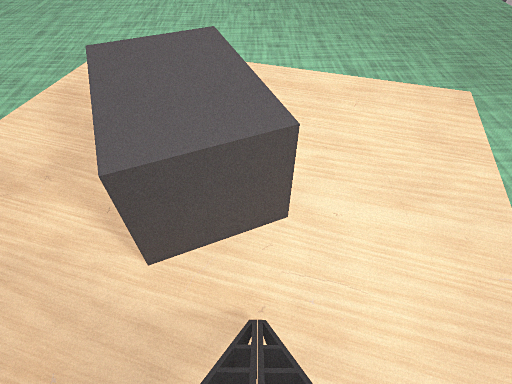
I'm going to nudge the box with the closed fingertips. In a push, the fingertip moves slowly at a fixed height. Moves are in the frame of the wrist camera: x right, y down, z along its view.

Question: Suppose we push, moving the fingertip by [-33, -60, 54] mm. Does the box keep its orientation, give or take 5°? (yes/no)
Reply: yes

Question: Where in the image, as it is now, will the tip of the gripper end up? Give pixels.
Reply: [200, 182]

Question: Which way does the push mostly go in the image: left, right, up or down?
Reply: up

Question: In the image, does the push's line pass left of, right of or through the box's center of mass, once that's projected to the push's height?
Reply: Through it

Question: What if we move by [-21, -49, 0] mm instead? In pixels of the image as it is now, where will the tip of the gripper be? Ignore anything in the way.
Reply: [206, 204]

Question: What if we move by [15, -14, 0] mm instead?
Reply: [293, 290]
